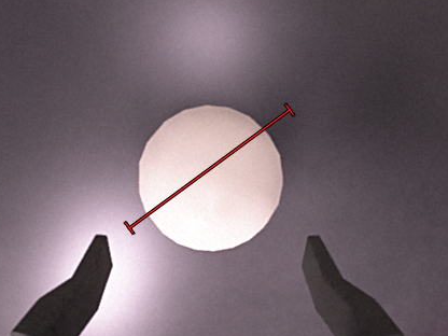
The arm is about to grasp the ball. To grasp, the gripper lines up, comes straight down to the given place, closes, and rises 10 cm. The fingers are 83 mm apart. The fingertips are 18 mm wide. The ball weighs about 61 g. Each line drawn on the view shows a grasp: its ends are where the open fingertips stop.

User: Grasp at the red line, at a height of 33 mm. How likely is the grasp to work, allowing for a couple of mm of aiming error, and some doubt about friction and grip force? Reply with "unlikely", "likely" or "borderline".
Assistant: likely
